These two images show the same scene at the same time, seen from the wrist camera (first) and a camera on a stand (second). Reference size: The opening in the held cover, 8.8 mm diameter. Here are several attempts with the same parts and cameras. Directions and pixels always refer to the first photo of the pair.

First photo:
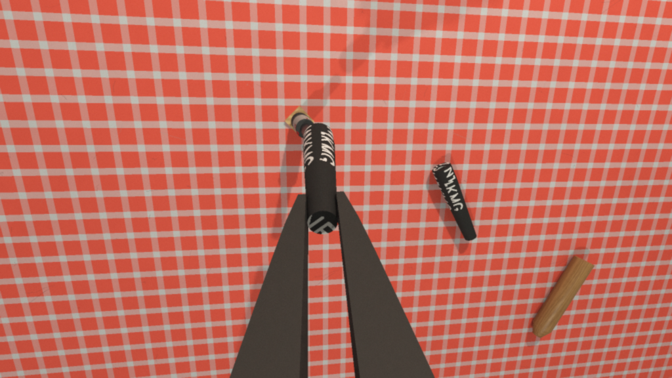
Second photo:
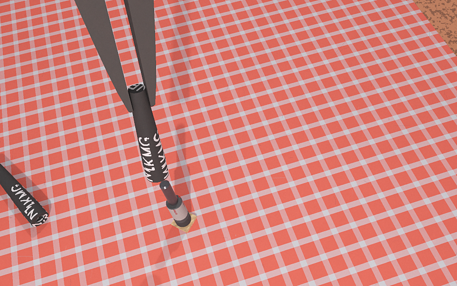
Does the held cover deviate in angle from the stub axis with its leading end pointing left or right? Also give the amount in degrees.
8.8° right
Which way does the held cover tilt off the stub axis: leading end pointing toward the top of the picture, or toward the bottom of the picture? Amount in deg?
12.7° up
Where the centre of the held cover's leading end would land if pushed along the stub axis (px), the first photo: [312, 130]

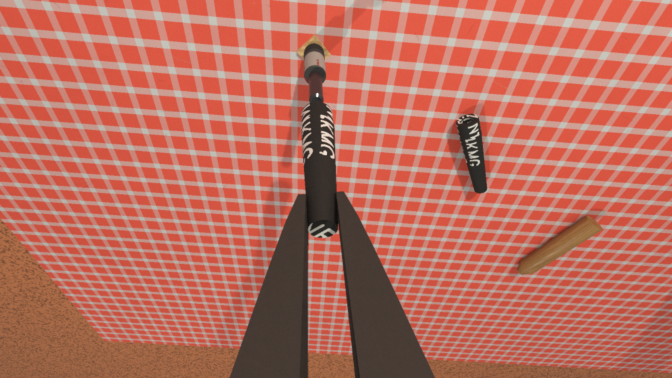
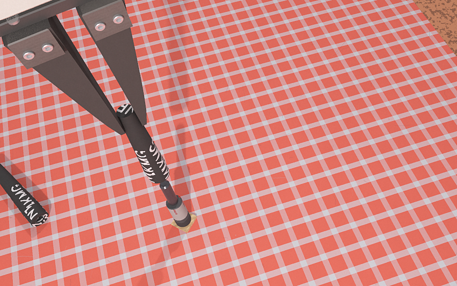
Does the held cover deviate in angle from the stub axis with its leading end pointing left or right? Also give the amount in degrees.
0.1° left
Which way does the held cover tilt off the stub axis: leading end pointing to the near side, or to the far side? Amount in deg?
0.1° to the near side
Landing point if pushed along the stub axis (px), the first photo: [316, 101]

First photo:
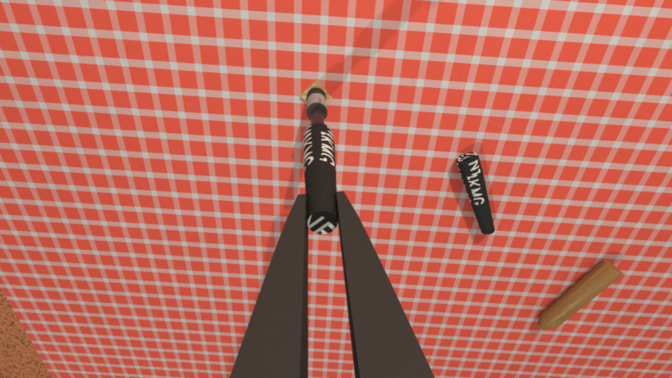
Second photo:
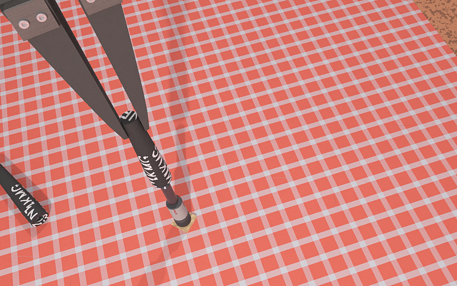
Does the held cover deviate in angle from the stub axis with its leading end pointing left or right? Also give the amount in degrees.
0.0°
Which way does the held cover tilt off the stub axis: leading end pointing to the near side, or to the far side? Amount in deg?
0.0°
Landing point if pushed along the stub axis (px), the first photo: [318, 131]
